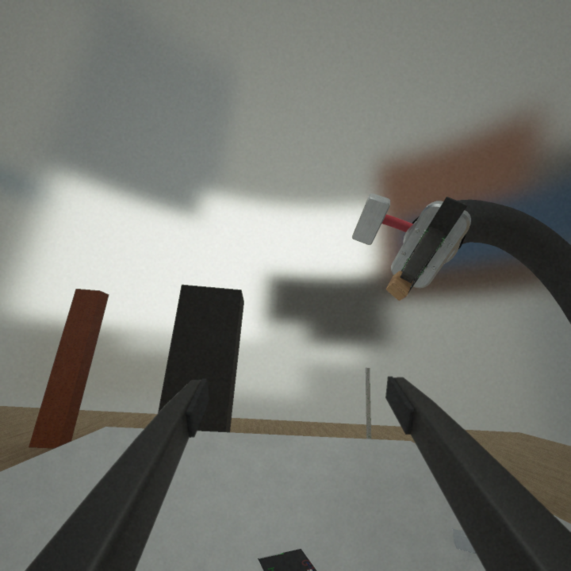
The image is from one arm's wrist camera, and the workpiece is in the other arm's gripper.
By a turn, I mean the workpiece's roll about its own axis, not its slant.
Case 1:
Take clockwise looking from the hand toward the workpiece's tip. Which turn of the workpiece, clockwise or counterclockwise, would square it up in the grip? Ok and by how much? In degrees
18° clockwise
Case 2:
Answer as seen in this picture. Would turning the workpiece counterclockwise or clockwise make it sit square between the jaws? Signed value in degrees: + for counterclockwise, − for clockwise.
+18
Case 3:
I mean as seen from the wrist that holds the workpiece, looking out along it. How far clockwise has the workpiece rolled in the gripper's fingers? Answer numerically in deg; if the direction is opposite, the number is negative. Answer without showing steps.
-18
